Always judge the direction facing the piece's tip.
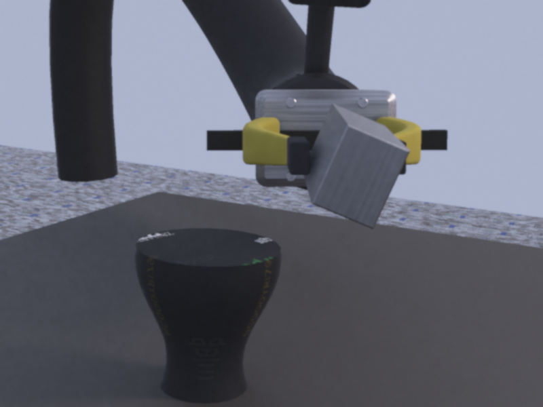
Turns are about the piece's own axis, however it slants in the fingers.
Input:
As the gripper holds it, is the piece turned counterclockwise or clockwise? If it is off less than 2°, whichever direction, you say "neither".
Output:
clockwise
